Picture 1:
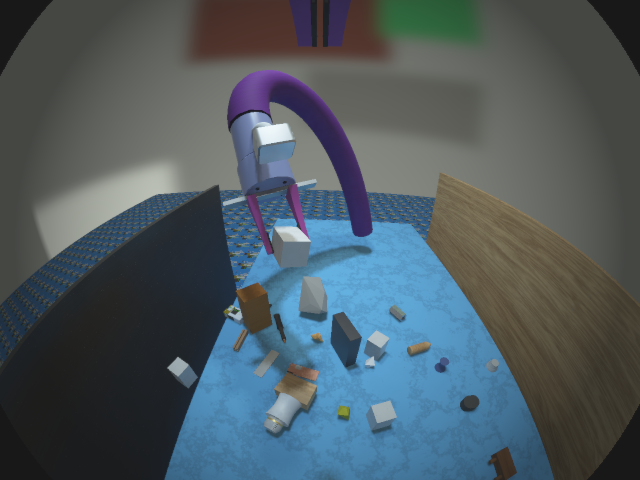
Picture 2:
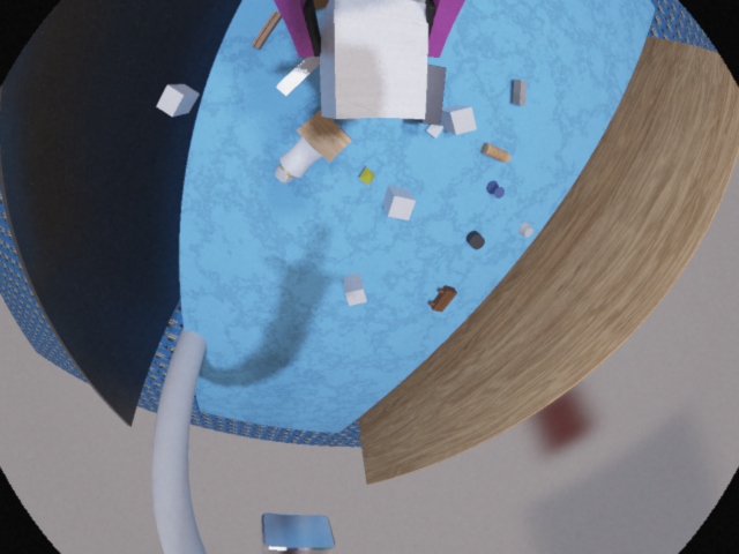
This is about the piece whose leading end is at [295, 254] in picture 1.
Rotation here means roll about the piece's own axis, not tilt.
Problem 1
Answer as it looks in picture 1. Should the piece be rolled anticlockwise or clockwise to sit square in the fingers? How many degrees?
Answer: Anticlockwise, 18°

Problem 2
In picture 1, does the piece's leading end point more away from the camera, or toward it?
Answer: Toward

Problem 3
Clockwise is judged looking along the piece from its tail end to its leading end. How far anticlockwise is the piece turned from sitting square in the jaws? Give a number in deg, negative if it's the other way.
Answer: +18

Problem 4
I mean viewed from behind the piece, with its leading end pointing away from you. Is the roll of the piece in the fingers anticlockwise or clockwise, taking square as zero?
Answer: Anticlockwise
